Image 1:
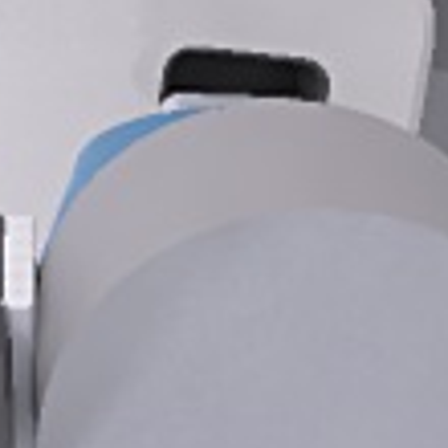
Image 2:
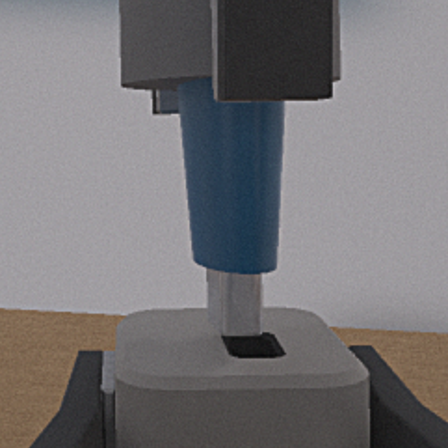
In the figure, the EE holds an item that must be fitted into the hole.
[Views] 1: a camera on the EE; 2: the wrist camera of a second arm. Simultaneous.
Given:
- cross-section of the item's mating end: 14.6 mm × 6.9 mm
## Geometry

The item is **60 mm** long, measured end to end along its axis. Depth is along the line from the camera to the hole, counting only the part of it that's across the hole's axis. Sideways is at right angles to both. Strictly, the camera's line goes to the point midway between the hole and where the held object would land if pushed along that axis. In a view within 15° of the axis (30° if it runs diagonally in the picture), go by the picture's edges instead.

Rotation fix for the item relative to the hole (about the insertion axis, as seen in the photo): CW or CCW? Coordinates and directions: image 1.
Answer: CW

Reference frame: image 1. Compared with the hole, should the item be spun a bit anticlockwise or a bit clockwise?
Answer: clockwise

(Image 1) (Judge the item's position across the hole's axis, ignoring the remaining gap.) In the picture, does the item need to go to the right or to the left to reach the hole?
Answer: It needs to go to the right.

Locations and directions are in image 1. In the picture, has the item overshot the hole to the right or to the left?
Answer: It has overshot to the left.

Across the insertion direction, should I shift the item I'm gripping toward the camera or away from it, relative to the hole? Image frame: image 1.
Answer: I should shift it toward the camera.

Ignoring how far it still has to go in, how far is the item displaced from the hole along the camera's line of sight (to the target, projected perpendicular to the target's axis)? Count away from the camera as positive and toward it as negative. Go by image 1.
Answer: +2 mm

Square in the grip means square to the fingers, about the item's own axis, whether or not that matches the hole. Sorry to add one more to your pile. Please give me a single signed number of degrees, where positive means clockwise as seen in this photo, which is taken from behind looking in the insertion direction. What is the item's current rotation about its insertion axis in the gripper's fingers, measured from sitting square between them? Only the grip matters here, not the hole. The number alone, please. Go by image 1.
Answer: 5

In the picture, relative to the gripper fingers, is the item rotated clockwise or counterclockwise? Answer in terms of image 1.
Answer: It's rotated clockwise.

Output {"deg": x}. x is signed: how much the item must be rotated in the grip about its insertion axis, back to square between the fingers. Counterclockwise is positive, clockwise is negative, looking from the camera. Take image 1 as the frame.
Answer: {"deg": 5}

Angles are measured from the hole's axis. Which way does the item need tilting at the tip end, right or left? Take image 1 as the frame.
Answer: Left

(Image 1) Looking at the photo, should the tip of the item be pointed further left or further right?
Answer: It should be pointed further left.
